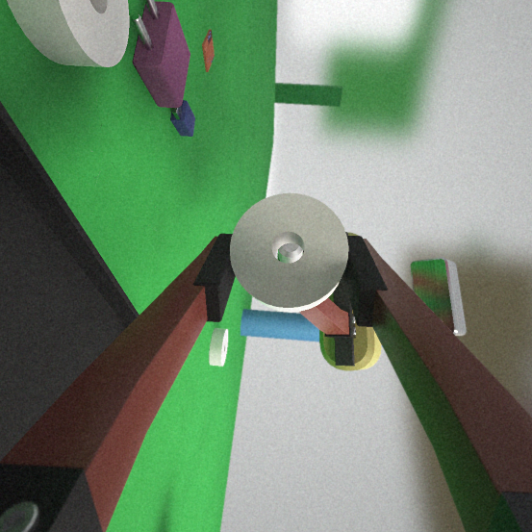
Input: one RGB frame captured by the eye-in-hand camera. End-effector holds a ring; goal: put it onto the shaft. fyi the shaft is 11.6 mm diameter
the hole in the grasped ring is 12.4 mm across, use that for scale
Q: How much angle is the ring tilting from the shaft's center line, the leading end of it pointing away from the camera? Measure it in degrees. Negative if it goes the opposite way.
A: 1.0

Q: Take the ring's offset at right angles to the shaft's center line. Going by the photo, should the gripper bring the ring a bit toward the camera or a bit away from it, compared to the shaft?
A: A bit away from the camera, 6.8 mm.

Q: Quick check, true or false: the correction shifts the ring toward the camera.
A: False

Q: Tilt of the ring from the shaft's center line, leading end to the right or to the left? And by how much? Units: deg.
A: 3.5° right

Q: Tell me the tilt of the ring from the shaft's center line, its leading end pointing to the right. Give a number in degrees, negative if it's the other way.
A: 3.5

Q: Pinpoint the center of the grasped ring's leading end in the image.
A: (290, 257)

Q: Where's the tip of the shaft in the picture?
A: (290, 243)

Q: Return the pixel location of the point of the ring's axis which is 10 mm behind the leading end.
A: (288, 250)

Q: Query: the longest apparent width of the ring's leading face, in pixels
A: 107

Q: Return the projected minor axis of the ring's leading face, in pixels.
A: 103

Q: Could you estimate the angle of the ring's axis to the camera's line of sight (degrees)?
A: 14.6

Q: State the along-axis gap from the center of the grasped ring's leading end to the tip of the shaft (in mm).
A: 2.7

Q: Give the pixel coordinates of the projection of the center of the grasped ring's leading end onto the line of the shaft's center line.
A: (290, 241)

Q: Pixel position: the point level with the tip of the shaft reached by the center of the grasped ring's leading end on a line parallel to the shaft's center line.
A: (290, 258)
